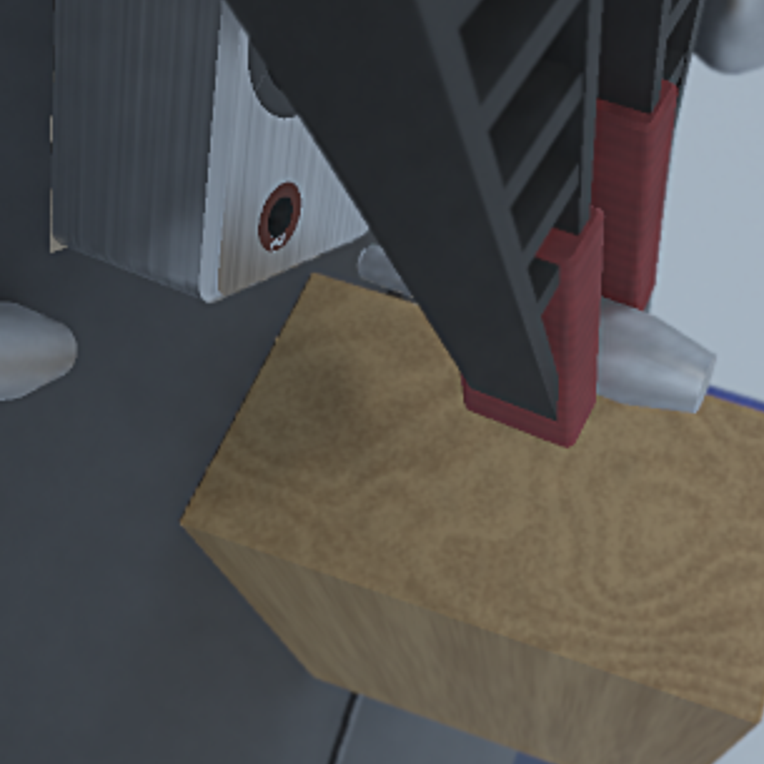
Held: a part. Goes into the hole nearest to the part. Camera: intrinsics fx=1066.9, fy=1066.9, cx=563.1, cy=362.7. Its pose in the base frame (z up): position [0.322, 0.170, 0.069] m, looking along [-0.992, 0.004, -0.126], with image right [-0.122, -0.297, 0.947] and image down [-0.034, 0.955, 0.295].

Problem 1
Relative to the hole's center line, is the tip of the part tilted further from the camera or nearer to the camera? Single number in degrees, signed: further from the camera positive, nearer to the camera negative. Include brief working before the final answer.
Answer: Tip at (364, 260)
30 mm back along its center line: (621, 353)
If it were straight, that would be at (621, 353)
The difference has a component of 0.0 px further from the camera
At about 1.86 px/mm, that's 0.0 / 1.86 = 0.0 mm
Its rear end leans asin(0.0 / 30) = 0° that way
Final answer: 0
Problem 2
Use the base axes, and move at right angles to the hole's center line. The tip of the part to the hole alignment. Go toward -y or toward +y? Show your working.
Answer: Move toward the bottom of the picture ≈ -1.3 mm, along [-0.02, 1.00, -0.05]
Move further from the camera ≈ -2.4 mm, along [-0.99, -0.02, 0.11]
y: -1.3 × 1.0 + -2.4 × -0.02 = -1.3 mm
Final answer: -y
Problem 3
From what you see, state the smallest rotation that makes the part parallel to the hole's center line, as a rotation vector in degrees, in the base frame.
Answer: [0, 0, 0]
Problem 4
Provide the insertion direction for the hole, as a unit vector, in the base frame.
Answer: [-0.11, -0.05, -0.99]
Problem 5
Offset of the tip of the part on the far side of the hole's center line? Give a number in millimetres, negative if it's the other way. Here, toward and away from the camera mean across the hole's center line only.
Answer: +2.4
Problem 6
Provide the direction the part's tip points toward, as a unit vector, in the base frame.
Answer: [-0.11, -0.05, -0.99]
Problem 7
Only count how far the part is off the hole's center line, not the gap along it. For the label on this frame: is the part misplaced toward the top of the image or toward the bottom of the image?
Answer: Bottom
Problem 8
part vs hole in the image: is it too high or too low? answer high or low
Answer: low
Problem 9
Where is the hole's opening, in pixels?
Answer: (280, 216)
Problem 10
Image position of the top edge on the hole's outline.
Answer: (287, 196)
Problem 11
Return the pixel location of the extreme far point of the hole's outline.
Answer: (290, 220)
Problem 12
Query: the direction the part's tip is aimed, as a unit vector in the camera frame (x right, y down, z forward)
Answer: [-0.91, -0.34, 0.23]
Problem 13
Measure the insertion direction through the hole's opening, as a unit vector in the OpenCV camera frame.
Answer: [-0.91, -0.34, 0.23]
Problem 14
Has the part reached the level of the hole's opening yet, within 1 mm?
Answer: no
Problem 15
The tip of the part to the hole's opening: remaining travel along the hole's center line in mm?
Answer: 9.7 mm
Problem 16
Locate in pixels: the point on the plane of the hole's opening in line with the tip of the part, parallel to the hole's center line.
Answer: (287, 232)
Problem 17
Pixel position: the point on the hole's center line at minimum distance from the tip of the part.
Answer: (358, 245)
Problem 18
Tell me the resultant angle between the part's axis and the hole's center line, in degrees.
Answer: 0
